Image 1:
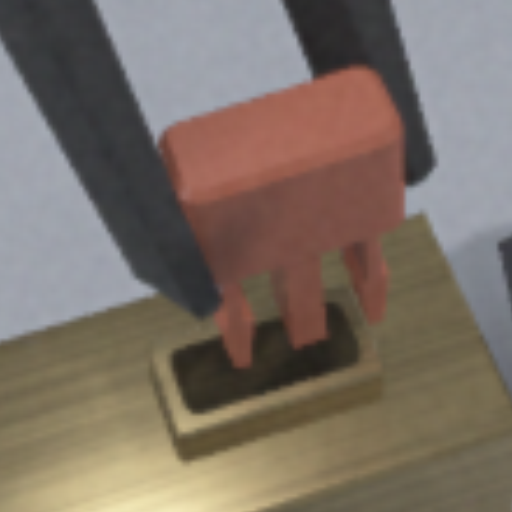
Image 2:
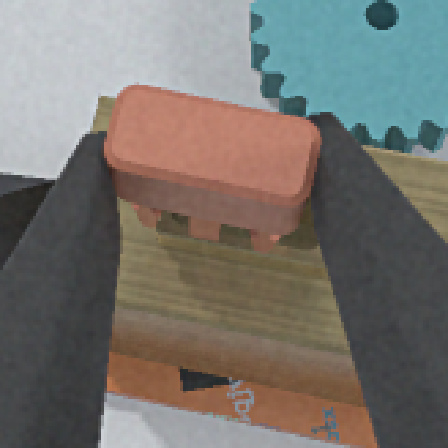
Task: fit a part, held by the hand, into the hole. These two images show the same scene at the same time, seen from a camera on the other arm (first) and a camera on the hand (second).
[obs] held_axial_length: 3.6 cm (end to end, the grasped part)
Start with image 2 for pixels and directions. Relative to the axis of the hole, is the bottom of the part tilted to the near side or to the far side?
Far side
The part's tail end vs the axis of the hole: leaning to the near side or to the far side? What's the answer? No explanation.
Near side
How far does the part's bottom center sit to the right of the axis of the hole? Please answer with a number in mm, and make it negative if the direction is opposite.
-5.5
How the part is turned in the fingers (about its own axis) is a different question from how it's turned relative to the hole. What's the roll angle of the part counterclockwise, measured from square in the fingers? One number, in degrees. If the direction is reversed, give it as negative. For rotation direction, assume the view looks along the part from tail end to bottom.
-17
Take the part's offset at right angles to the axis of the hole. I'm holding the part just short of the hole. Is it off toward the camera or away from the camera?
It's off toward the camera.
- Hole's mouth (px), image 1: (265, 357)
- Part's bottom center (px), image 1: (299, 317)
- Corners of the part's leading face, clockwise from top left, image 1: (215, 315), (361, 267), (385, 320), (235, 369)
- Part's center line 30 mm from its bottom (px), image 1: (283, 164)
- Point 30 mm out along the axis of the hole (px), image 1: (260, 212)
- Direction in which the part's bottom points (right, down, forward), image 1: [0.08, 0.66, 0.75]
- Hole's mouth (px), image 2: (249, 208)
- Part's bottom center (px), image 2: (210, 214)
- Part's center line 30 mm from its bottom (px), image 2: (211, 156)
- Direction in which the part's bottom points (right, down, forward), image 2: [0.02, 0.31, 0.95]
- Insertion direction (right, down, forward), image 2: [0.05, 0.36, 0.93]
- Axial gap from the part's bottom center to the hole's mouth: 1.8 mm
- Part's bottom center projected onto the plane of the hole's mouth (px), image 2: (210, 217)
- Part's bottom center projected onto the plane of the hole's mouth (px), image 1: (299, 325)
